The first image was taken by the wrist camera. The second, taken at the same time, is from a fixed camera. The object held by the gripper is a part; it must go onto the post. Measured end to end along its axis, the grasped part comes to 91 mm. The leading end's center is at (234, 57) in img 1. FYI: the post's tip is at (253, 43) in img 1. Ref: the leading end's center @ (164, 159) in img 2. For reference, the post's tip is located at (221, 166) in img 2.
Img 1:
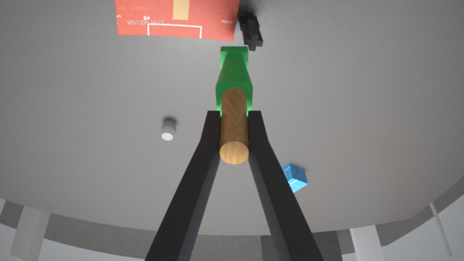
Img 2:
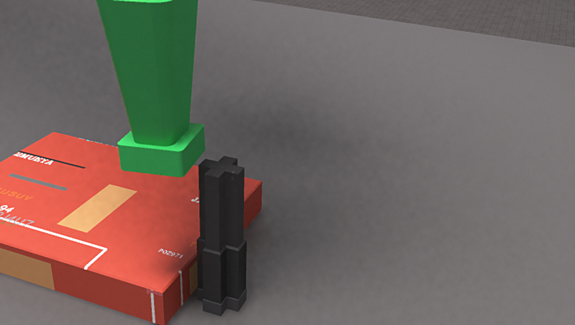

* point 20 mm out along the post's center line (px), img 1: (256, 56)
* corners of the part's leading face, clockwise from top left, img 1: (220, 46), (247, 46), (247, 68), (221, 68)
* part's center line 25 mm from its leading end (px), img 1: (234, 75)
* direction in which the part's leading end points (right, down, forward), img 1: [0.00, -0.72, 0.69]
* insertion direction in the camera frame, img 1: [-0.04, -0.73, 0.68]
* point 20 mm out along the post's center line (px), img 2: (221, 108)
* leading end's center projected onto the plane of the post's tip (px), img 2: (165, 173)
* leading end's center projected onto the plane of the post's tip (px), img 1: (233, 54)
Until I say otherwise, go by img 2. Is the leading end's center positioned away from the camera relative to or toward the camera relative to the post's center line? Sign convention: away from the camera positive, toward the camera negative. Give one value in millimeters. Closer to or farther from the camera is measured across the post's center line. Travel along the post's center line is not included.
-3.9
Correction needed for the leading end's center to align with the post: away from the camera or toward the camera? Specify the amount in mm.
3.9 mm away
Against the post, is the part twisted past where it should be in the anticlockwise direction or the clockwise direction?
anticlockwise
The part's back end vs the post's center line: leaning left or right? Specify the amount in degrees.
2° left
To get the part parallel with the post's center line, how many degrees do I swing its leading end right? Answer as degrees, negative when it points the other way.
-2
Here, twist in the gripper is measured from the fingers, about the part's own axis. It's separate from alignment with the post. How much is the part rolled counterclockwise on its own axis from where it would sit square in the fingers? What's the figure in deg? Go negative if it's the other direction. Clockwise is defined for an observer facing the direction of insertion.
0
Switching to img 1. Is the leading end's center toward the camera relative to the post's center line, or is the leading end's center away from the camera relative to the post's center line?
away
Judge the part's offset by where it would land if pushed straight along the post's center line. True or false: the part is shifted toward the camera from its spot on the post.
False
